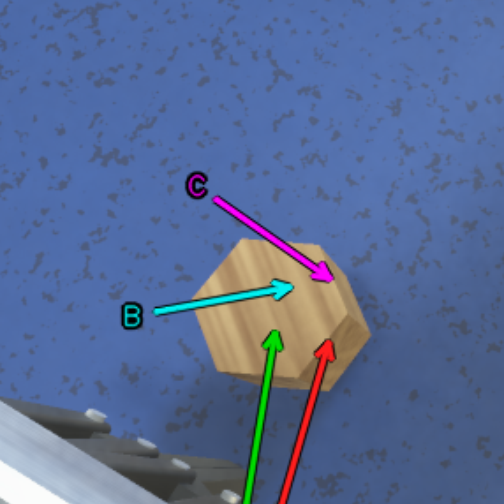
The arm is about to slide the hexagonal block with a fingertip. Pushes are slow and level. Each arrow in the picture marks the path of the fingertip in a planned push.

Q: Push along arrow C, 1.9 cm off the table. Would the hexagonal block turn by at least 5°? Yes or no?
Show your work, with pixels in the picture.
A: The push goes from [216, 199] to [329, 278].
In the picture, it goes mostly right.
The center of mass is at [287, 318].
The push's line passes above the center of mass.
Pushing right, above the center of mass, turns it clockwise.
Answer: Yes
